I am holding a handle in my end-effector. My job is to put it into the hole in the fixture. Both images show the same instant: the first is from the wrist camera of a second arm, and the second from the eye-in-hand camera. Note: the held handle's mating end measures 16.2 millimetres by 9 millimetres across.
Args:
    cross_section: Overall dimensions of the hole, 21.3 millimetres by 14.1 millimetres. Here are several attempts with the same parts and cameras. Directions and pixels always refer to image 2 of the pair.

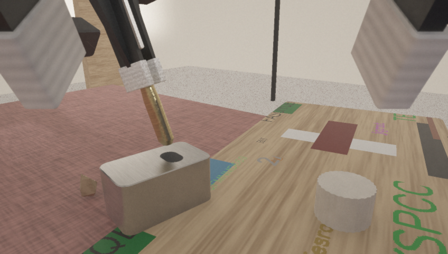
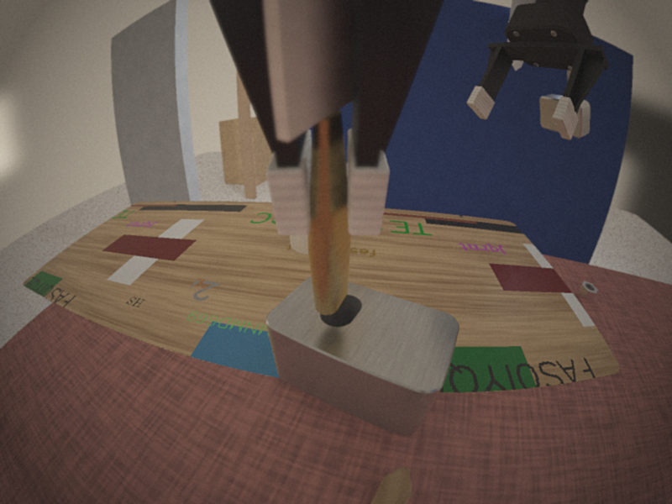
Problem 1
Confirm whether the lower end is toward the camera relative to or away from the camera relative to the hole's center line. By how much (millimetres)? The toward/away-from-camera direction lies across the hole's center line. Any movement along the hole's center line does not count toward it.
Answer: 4.9 mm toward

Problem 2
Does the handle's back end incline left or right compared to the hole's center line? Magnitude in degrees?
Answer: 0°

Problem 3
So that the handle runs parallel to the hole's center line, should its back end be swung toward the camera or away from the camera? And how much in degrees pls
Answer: 19° away
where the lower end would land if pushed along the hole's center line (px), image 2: (331, 317)
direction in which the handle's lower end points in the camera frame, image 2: [0.00, 0.66, 0.75]
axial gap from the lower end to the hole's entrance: 8.1 mm

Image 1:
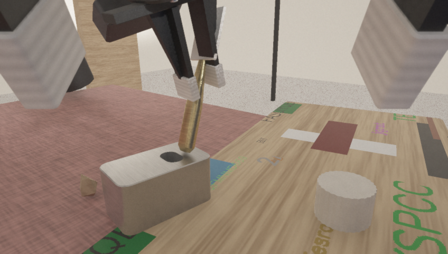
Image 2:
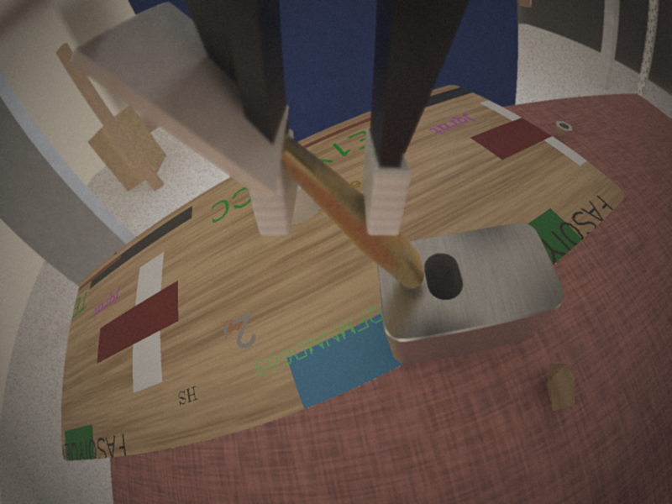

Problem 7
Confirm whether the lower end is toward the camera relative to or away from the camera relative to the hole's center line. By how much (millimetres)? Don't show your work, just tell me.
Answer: 0.1 mm away

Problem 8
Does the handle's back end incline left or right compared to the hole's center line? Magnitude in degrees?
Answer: 18° left

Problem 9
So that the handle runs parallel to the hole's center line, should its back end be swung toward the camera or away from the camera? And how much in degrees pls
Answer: 10° away
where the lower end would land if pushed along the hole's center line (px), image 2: (414, 274)
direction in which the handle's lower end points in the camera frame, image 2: [0.58, 0.40, 0.71]
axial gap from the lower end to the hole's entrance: 2.1 mm

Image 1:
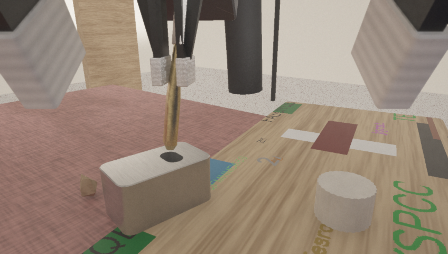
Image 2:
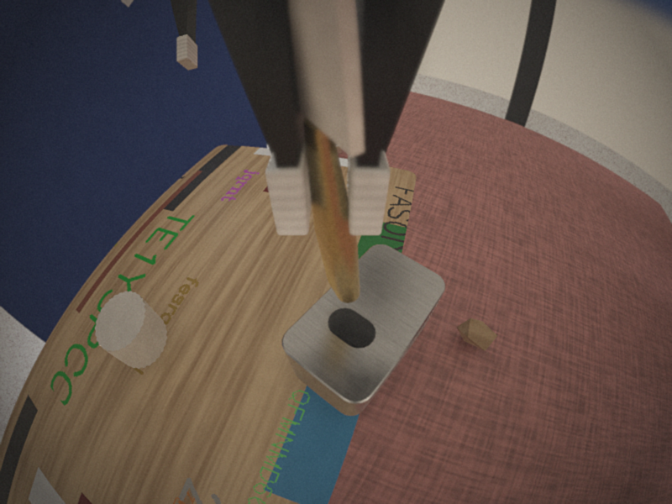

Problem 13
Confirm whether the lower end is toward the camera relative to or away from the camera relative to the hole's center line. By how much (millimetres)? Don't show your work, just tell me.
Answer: 10.6 mm away

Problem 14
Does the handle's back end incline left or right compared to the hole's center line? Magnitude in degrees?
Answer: 5° left

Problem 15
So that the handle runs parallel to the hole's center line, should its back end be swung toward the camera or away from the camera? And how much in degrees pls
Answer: 7° away
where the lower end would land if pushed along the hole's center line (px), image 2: (343, 304)
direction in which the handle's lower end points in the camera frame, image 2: [0.10, 0.56, 0.82]
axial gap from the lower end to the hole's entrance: 12.0 mm

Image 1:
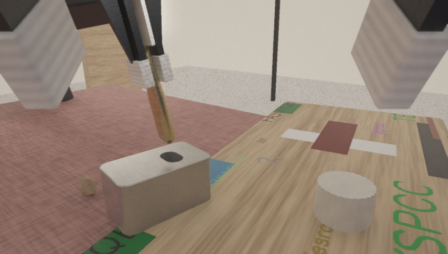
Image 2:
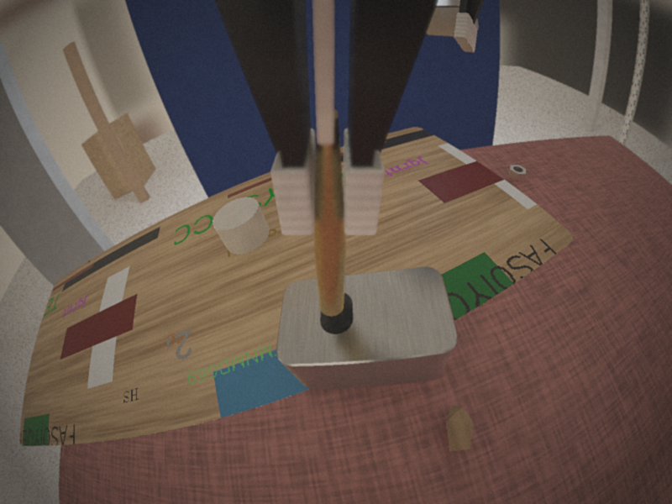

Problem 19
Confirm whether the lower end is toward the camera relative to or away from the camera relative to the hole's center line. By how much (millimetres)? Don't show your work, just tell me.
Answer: 2.7 mm toward

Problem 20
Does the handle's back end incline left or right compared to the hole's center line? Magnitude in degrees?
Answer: 9° right

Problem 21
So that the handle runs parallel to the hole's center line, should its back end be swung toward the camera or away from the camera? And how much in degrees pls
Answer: 5° away
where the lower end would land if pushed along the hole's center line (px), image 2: (336, 317)
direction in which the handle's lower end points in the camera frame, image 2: [0.00, 0.66, 0.75]
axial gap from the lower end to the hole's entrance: 12.0 mm

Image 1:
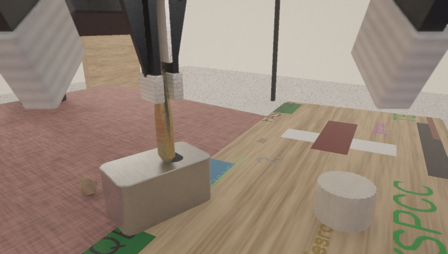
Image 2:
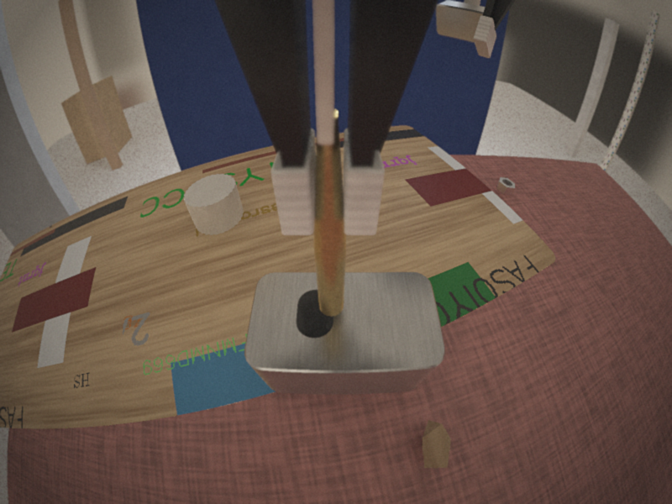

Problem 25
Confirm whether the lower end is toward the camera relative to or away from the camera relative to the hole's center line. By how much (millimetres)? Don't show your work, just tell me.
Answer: 3.4 mm away

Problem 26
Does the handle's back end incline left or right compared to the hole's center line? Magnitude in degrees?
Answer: 0°

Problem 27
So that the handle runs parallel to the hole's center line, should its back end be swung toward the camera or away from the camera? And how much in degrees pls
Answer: 0°
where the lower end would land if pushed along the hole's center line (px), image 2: (331, 303)
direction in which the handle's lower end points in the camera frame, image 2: [0.00, 0.66, 0.75]
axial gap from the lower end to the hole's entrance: 0.9 mm

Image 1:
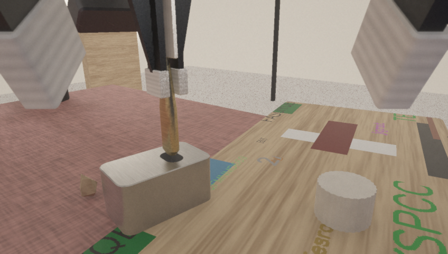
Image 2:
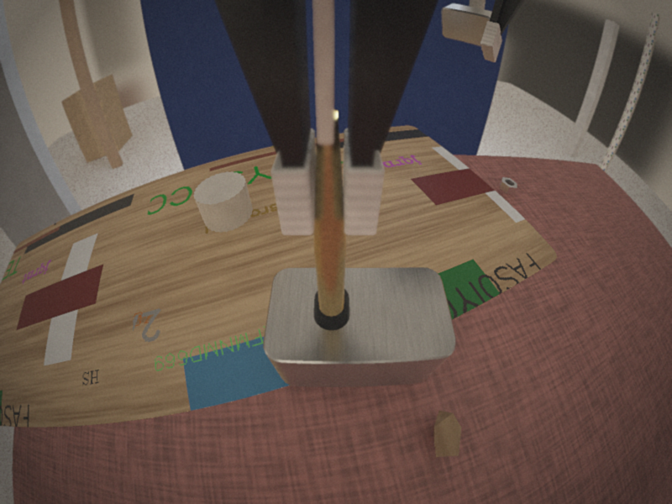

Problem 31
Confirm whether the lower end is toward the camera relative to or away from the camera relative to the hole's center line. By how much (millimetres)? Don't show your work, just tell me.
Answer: 0.0 mm

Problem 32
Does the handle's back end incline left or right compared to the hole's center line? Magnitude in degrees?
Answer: 0°

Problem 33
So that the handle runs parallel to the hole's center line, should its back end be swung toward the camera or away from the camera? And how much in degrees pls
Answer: 0°
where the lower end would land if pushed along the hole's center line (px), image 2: (331, 306)
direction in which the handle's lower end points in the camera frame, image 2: [0.00, 0.66, 0.75]
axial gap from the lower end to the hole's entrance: 2.9 mm
